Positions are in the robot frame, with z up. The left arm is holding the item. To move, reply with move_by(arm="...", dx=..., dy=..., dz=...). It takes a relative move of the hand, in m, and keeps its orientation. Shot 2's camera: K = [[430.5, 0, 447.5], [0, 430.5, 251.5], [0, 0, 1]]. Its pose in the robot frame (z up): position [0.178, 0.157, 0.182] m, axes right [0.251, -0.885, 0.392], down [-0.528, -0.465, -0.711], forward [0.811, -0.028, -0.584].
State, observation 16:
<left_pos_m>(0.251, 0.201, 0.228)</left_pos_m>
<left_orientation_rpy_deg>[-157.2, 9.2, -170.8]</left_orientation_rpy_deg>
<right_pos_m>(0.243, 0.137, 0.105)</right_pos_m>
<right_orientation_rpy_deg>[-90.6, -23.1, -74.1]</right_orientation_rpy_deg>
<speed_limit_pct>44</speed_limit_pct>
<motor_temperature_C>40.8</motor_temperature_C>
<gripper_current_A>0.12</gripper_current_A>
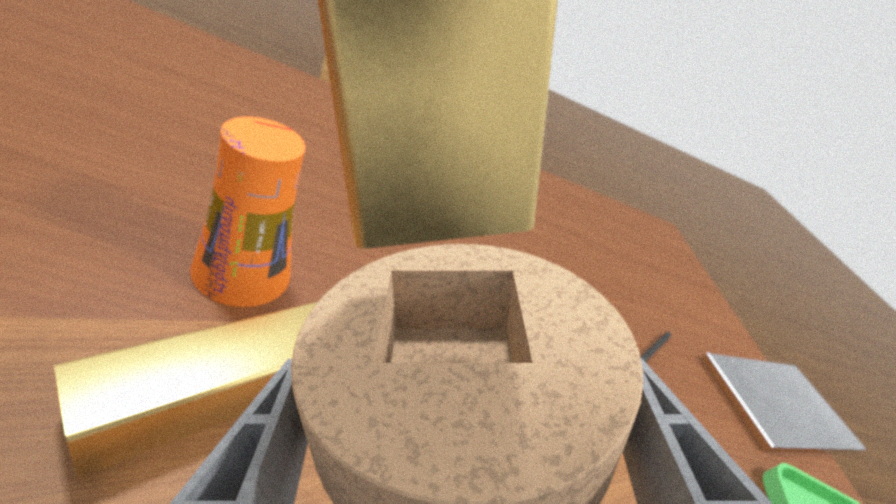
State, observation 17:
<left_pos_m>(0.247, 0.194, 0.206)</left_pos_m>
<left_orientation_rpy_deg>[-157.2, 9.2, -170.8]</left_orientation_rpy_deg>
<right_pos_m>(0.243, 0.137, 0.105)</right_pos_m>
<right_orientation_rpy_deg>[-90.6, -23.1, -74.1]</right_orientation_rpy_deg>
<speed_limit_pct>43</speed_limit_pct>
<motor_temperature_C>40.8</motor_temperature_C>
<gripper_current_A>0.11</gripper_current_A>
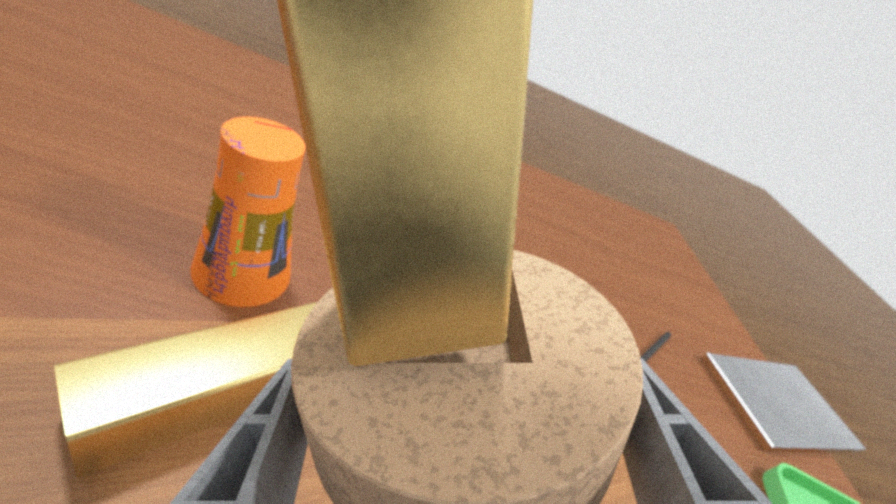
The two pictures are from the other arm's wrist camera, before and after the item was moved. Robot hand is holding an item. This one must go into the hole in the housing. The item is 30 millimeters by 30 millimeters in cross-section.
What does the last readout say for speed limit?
43%
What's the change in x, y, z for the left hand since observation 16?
(-0.004, -0.007, -0.022)
